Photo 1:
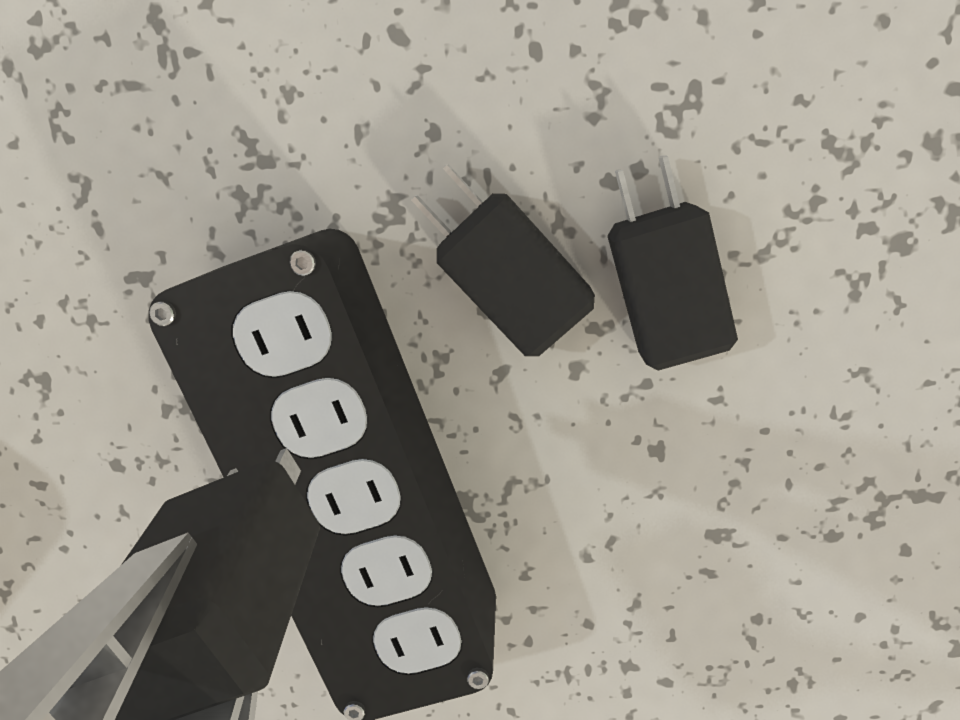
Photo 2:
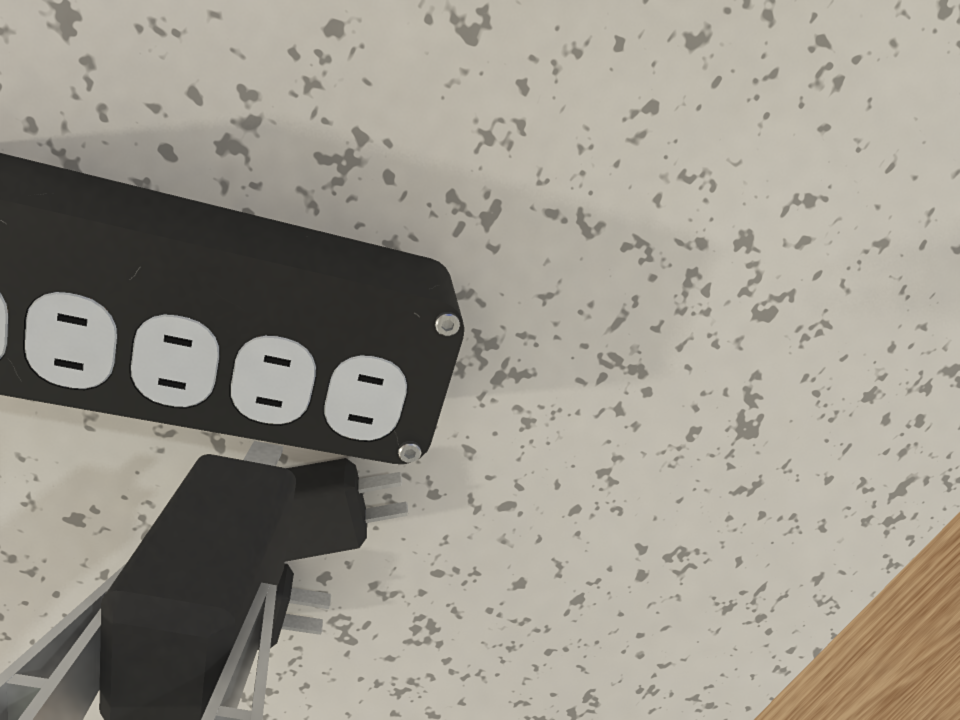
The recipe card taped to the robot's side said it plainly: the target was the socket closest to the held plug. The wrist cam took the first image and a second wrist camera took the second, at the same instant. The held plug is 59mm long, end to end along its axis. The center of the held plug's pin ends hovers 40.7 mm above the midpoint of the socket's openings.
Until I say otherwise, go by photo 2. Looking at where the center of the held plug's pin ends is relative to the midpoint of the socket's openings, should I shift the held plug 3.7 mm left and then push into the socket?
Not yet. Tilt the held plug's rear end 7 degrees right, pivoting on its tip. Roll it 4 degrees clockwise, as seen from its rear end. Then make that move, and guide it straight in.
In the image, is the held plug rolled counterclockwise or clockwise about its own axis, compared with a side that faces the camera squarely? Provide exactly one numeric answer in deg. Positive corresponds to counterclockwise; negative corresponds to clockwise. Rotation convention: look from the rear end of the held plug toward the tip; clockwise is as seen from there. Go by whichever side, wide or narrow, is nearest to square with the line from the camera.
16
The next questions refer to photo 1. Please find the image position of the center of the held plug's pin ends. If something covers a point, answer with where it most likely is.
[266, 469]
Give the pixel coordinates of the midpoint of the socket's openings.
[318, 418]
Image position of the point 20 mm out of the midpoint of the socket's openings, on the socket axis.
[297, 447]
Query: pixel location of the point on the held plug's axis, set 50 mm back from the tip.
[180, 639]
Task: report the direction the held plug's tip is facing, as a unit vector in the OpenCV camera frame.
[0.00, -0.40, 0.92]
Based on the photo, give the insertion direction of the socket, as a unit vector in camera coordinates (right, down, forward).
[0.05, -0.28, 0.96]
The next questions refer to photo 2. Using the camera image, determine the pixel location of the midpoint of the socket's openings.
[273, 381]
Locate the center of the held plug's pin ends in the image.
[265, 470]
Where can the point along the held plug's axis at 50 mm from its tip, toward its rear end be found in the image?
[179, 640]
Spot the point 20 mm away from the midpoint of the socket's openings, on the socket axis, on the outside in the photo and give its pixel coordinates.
[262, 418]
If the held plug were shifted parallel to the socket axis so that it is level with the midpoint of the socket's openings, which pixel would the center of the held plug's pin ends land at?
[286, 385]
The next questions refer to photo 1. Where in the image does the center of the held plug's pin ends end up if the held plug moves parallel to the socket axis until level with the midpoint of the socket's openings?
[314, 406]
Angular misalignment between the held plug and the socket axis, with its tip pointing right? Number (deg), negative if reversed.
-3
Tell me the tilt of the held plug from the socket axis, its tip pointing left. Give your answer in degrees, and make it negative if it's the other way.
3
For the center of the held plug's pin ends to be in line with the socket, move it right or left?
Right
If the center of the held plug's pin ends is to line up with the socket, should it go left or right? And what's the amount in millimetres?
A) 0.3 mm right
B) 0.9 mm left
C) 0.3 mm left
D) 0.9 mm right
D
